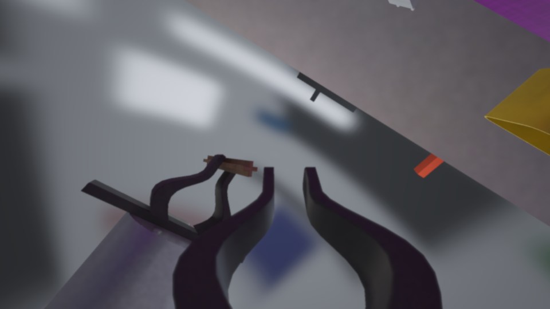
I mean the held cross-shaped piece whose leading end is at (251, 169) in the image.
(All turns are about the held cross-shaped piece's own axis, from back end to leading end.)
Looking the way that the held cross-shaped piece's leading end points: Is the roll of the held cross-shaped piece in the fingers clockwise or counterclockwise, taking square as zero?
Clockwise
